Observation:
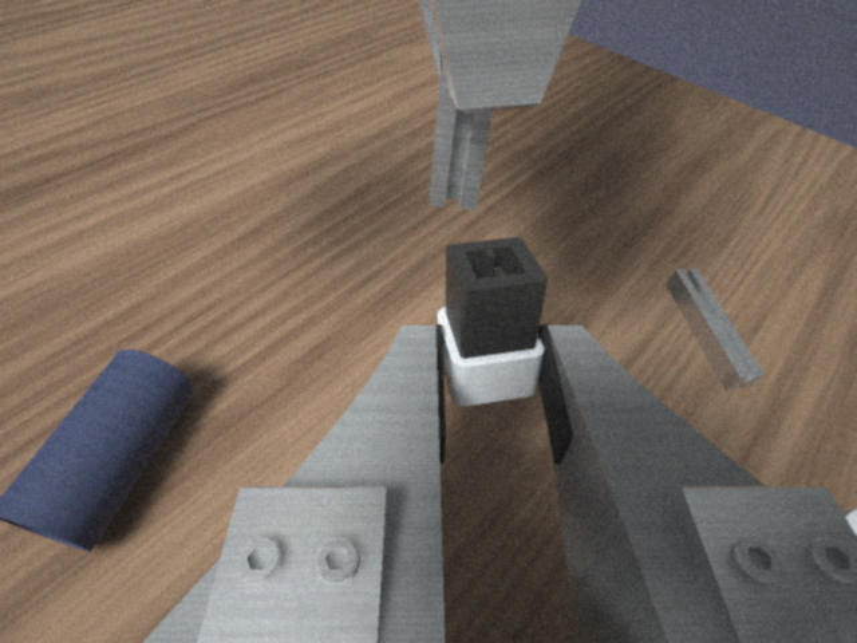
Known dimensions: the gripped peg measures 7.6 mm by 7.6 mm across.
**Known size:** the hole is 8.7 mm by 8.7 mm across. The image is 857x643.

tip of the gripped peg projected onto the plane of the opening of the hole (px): (452, 249)
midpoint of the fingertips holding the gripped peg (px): (479, 88)
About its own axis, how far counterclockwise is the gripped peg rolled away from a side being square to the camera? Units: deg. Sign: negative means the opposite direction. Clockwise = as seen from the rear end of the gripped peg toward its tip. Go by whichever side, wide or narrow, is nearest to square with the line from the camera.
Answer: 2
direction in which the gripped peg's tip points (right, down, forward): [-0.08, 0.70, 0.71]
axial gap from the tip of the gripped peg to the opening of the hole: 10 mm
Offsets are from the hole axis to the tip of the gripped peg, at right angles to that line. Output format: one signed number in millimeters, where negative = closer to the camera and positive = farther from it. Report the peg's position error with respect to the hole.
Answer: 3
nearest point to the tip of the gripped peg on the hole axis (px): (499, 206)
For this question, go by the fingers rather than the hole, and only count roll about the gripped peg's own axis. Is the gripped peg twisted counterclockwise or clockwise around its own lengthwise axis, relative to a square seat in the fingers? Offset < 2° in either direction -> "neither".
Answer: clockwise
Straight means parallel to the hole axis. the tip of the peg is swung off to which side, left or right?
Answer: left
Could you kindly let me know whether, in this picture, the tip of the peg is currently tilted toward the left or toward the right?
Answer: The tip is tilted toward the left.
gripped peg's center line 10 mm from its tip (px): (460, 136)
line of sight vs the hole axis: 57°
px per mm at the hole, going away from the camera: 3.2
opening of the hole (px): (494, 261)
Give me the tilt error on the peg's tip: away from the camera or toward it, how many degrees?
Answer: Away from the camera, 4°
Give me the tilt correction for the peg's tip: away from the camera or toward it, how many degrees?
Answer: Toward the camera, 4°
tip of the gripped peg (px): (452, 195)
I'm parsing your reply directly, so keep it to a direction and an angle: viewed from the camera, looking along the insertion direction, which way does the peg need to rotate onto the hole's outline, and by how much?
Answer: counterclockwise 14°
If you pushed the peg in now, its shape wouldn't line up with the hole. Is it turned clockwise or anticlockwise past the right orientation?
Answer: It's turned clockwise past it.
